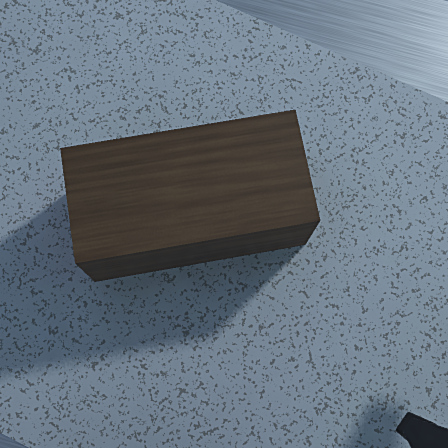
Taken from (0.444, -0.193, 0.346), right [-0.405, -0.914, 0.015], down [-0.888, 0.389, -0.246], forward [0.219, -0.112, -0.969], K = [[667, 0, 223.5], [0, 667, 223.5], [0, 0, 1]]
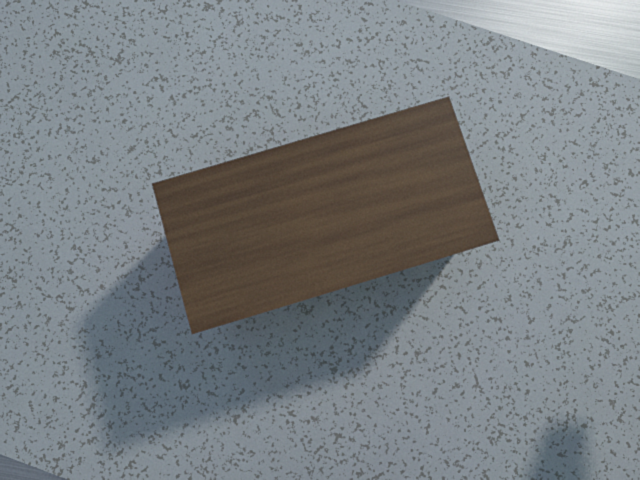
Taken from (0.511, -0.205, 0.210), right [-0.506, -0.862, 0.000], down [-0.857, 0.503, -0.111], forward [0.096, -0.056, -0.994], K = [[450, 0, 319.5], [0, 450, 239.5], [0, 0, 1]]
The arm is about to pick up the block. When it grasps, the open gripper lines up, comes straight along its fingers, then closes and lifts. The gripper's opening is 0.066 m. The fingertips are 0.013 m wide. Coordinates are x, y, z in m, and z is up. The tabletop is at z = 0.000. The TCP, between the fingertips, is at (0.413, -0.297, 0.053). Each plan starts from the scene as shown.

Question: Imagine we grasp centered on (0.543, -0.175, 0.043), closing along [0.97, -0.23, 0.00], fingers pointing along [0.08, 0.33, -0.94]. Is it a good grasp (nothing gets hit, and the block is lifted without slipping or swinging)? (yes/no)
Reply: yes

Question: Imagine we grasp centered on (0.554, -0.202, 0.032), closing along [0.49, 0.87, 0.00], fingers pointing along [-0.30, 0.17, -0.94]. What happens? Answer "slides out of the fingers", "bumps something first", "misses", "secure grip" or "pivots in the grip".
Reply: bumps something first

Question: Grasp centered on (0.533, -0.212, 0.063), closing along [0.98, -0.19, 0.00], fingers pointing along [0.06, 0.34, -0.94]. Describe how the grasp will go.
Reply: The fingers miss it, and close on air.

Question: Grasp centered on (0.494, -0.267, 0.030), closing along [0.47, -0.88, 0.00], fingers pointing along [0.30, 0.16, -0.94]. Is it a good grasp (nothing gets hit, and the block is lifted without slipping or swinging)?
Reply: No

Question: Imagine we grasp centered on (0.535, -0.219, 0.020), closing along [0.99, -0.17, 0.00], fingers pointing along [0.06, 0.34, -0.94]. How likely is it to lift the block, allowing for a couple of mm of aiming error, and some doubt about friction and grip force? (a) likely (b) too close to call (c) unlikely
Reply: a

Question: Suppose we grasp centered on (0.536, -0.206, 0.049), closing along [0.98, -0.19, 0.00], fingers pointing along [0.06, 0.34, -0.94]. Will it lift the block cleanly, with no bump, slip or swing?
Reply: Yes.

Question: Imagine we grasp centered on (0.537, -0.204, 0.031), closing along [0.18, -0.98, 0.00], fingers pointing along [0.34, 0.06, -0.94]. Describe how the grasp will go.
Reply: A finger hits the block on the way in.

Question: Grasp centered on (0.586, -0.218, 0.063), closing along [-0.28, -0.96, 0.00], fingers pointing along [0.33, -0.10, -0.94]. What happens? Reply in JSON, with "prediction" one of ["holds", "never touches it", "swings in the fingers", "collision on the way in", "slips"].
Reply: {"prediction": "never touches it"}

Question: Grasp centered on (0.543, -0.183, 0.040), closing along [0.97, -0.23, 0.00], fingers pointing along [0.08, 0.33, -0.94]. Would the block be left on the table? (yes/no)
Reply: no

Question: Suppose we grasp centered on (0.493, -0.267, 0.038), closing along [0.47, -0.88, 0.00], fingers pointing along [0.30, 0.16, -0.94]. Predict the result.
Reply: A finger catches its edge, and pushes it aside.

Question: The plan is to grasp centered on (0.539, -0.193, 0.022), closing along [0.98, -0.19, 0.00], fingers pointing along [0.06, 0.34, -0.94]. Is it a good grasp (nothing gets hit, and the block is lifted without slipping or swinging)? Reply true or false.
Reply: true

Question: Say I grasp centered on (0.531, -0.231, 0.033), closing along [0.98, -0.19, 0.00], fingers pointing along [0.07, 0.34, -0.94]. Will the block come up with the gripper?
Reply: Yes
